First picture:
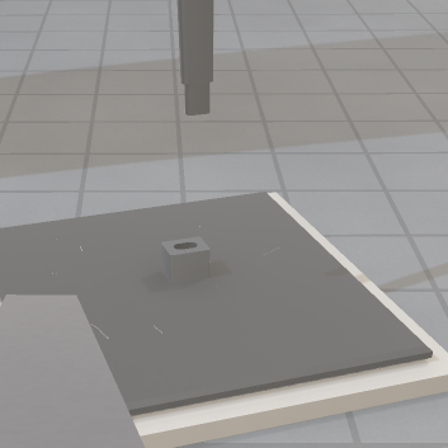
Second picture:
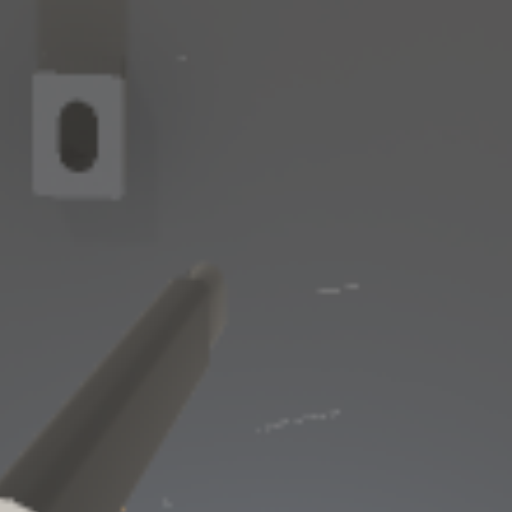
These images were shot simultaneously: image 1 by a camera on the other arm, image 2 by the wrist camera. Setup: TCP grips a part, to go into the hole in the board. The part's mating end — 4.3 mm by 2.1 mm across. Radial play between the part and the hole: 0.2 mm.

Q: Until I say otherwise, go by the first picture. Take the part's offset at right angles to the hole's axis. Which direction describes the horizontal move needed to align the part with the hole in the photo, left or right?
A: Left
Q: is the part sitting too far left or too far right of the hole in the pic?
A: too far right
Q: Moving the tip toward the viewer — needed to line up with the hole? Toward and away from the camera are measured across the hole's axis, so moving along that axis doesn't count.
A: No
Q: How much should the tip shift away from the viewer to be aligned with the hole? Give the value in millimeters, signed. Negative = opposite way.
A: 9.3
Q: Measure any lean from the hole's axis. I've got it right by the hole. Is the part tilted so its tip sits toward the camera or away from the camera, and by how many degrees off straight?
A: Tip toward the camera, 9°
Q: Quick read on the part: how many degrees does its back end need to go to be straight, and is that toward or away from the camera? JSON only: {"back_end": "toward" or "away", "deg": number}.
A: {"back_end": "toward", "deg": 9}
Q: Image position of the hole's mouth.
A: (185, 245)
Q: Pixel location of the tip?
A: (197, 113)
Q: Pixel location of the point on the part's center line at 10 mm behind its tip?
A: (196, 50)
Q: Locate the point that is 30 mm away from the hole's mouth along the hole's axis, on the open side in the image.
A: (188, 88)
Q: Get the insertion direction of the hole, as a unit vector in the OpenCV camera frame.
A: [0.00, 0.84, 0.54]
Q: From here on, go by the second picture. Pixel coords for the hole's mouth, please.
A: (78, 136)
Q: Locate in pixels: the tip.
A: (206, 300)
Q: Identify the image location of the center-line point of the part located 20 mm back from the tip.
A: (125, 413)
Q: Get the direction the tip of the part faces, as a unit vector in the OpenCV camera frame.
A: [0.16, -0.44, 0.88]
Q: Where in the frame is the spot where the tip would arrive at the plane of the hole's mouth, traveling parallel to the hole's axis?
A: (221, 169)
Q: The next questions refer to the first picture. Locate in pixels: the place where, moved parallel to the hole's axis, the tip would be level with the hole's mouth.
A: (193, 269)
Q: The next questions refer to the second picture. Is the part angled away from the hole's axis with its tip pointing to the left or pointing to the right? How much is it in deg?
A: 9° right
